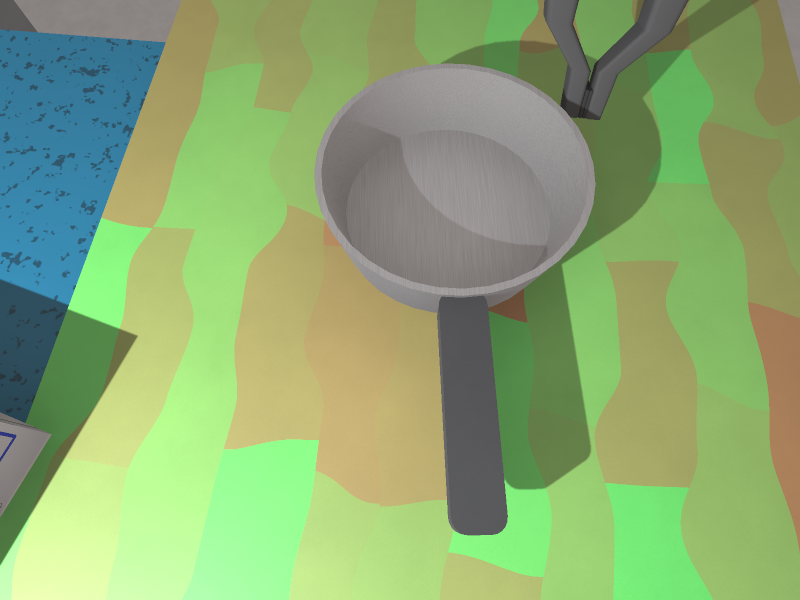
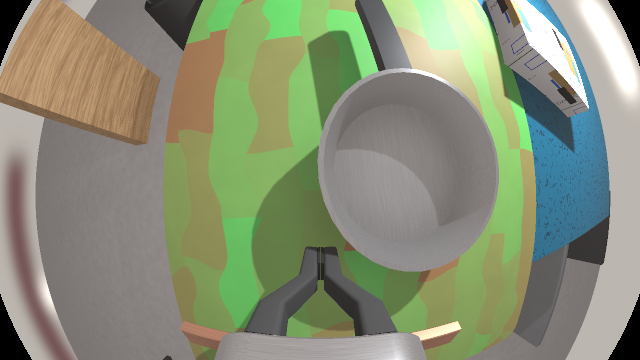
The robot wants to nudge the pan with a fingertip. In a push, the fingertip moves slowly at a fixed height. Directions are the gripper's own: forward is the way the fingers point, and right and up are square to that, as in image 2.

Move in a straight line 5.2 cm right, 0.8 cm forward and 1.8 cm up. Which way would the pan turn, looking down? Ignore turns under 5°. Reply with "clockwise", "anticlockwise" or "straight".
anticlockwise
